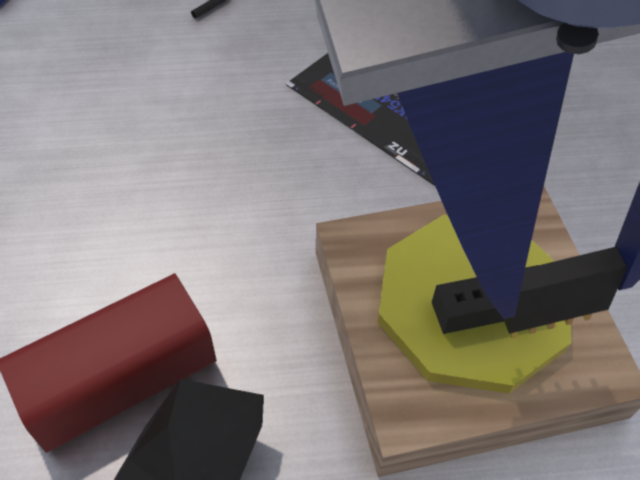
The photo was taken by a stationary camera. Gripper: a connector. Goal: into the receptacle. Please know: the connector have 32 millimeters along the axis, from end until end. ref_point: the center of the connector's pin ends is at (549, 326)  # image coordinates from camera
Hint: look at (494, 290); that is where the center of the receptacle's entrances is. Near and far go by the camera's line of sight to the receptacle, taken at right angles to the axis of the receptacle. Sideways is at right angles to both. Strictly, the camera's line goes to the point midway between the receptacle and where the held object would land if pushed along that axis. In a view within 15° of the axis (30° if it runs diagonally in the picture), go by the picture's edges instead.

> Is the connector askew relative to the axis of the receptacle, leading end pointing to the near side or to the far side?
far side

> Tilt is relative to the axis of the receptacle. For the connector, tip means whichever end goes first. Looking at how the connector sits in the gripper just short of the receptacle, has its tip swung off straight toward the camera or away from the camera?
Its tip has swung 7° away from the camera.

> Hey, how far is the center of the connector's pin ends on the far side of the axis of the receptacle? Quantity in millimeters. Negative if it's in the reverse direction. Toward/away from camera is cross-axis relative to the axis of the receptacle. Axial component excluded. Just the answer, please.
-5

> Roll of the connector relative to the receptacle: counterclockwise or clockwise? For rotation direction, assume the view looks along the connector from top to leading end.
clockwise

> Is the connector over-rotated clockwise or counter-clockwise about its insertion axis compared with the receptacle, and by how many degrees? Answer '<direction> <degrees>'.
clockwise 2
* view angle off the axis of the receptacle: 34°
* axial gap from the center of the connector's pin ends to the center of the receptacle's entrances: 3 mm

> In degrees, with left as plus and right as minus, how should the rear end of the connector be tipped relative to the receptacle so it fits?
-6°

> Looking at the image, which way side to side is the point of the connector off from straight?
Right
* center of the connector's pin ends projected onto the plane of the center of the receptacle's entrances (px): (546, 331)

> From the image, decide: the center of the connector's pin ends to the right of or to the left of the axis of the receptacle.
right
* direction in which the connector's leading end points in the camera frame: [0.13, 0.52, 0.84]
